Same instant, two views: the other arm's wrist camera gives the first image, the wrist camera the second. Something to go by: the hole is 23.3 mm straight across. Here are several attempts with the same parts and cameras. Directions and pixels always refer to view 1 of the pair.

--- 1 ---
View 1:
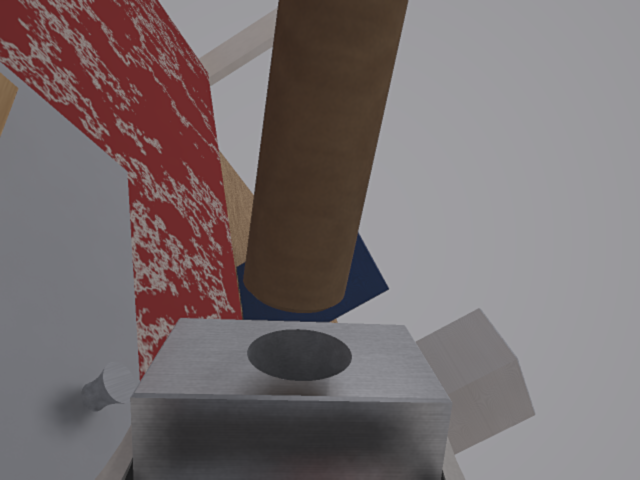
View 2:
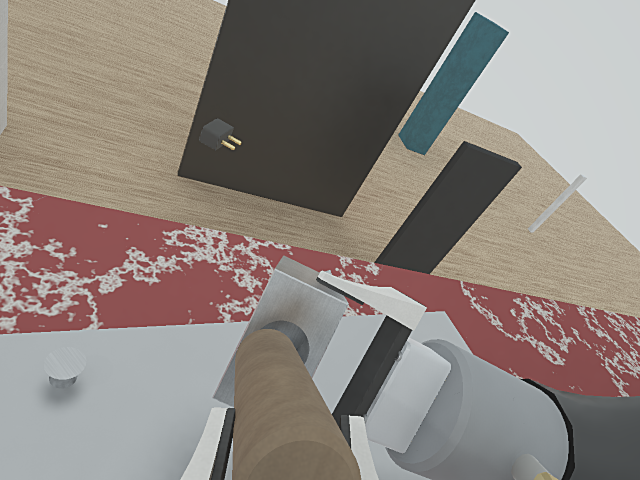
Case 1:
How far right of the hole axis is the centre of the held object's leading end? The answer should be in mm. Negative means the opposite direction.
-2.2

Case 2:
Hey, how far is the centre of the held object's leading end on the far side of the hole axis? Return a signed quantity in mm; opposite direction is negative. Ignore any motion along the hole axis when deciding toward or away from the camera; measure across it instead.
4.6

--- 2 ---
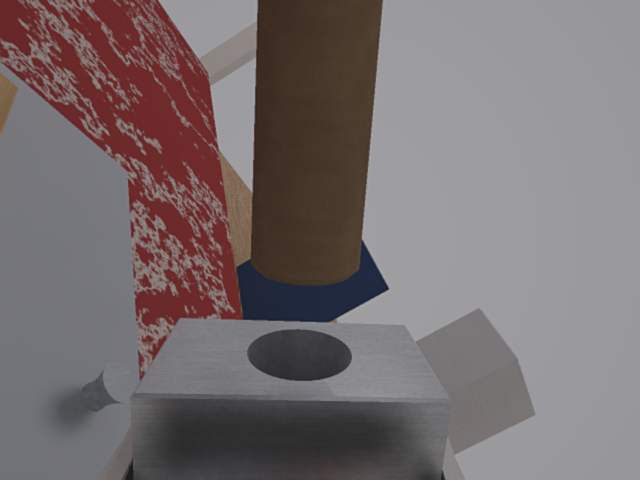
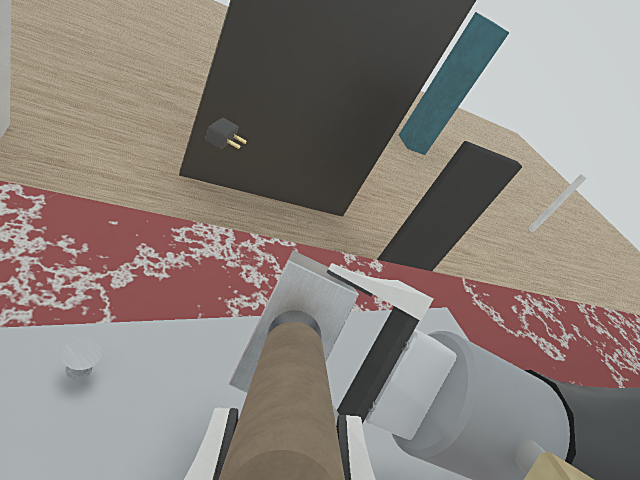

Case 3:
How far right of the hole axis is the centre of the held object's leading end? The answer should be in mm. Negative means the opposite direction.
0.0

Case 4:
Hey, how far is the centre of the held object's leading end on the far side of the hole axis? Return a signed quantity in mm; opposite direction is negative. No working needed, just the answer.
0.0

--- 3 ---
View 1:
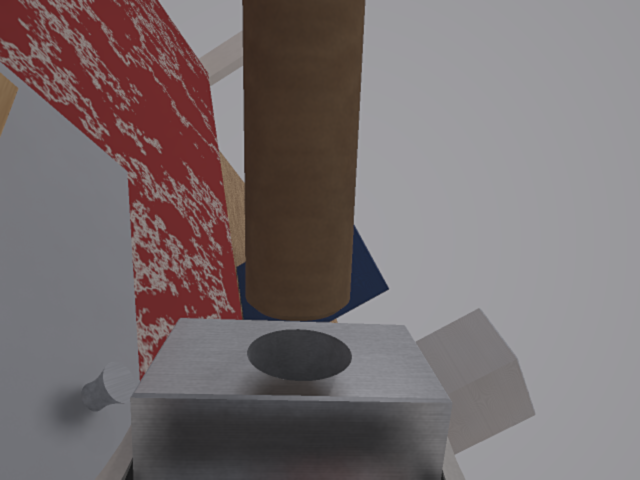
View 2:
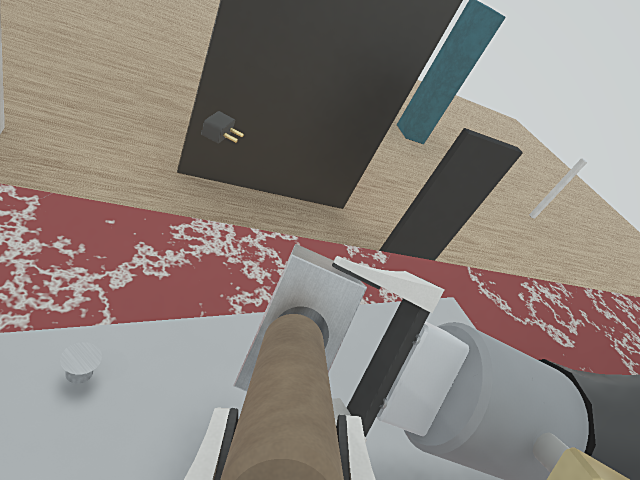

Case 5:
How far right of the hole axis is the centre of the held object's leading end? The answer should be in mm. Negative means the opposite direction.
-1.0

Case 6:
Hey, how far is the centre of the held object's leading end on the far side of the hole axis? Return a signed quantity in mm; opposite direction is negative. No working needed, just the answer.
2.4

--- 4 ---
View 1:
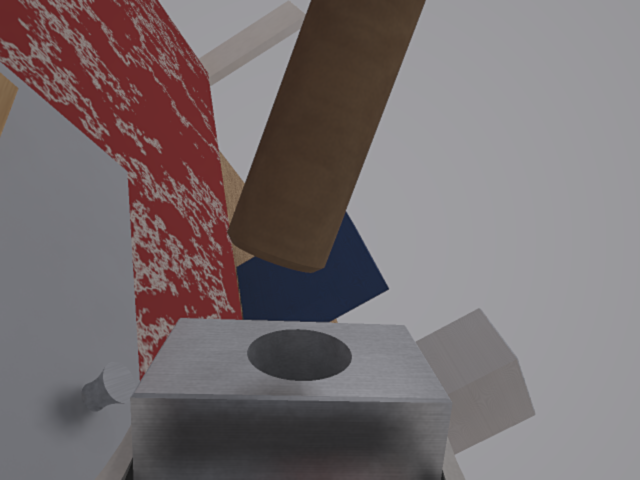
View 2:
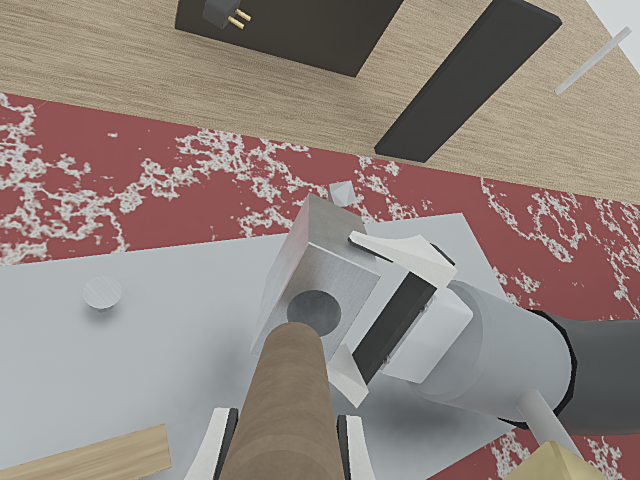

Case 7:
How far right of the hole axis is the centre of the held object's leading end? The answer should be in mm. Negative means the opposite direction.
-6.9

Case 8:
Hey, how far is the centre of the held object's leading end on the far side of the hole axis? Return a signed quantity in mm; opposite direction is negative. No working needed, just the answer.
5.6
